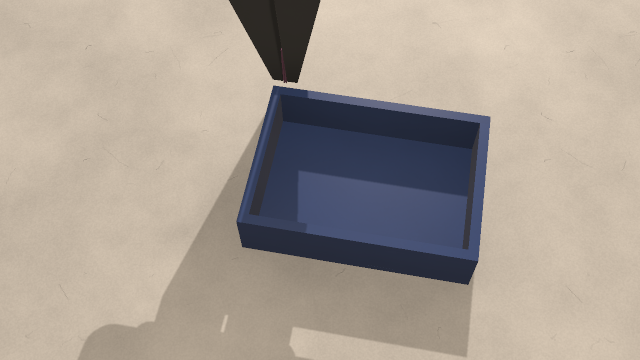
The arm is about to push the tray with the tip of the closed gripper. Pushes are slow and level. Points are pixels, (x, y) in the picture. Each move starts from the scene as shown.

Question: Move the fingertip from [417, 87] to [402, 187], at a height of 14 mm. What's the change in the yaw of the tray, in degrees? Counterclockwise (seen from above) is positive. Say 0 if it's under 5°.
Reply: -23

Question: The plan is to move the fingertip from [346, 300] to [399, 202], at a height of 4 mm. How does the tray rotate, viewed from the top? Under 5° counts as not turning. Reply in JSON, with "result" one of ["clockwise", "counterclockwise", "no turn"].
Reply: {"result": "counterclockwise"}

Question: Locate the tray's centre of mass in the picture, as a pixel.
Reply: [366, 185]
